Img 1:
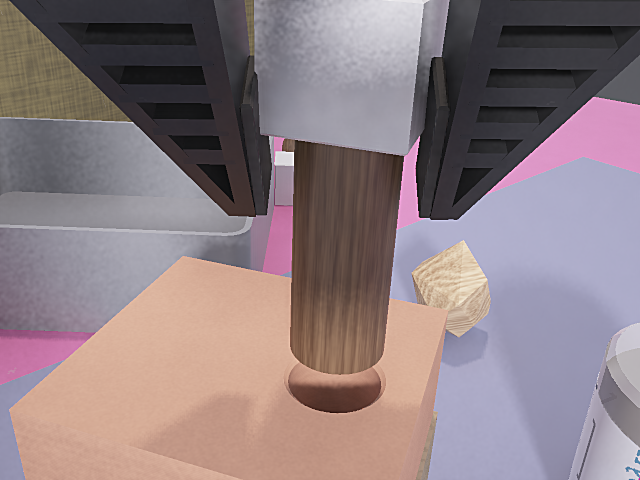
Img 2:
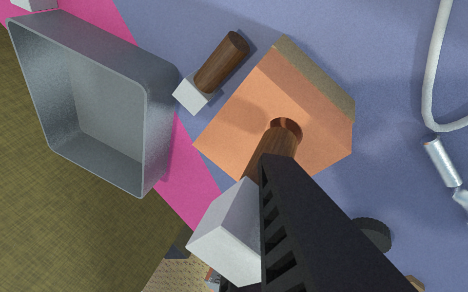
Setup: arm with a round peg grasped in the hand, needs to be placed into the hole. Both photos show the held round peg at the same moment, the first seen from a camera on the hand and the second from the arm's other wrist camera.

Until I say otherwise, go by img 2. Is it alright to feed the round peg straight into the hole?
Yes. It's lined up and straight, so guide it straight in.
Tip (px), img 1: x=336, y=344
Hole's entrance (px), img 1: x=334, y=377
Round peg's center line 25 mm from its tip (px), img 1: x=343, y=238
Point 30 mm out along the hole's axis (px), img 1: x=342, y=255
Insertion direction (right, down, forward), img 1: [-0.04, 0.89, 0.45]
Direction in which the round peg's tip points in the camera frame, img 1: [-0.04, 0.89, 0.46]
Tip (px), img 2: x=279, y=142
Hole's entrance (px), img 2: x=283, y=133
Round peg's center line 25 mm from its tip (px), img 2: x=267, y=171
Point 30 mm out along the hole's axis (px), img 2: x=268, y=166
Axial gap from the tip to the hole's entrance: 9 mm
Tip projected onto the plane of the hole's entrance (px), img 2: x=283, y=133
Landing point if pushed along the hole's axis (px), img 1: x=335, y=378
